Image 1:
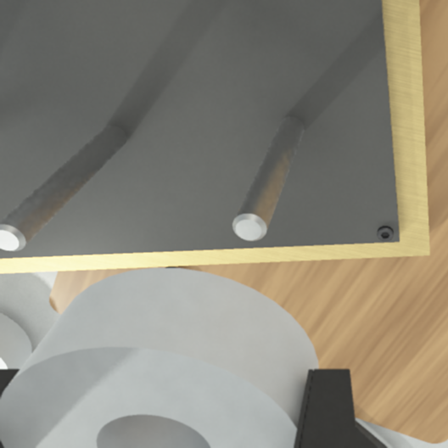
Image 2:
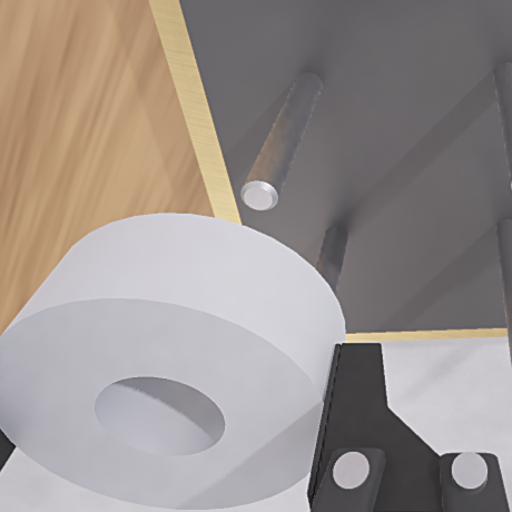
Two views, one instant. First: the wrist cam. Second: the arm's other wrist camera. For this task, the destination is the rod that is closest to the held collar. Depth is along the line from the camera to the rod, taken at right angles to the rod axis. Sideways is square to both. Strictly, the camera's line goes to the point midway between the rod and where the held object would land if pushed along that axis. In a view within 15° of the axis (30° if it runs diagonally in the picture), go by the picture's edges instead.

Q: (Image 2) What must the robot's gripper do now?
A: It's lined up and straight, so push it straight on.
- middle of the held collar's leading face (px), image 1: (191, 364)
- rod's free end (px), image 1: (248, 230)
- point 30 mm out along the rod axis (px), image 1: (211, 317)
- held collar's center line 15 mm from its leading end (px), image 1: (160, 436)
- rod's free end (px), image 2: (258, 198)
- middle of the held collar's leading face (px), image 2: (202, 324)
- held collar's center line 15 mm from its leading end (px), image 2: (167, 403)
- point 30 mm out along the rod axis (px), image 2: (215, 296)
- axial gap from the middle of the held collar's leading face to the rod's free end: 39 mm
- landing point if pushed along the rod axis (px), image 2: (262, 188)
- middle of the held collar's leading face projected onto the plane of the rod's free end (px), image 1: (244, 239)
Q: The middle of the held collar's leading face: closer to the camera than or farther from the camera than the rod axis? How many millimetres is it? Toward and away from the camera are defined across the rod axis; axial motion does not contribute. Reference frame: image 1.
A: farther, 4 mm
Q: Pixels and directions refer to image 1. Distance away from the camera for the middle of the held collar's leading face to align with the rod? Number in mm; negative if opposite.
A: -4
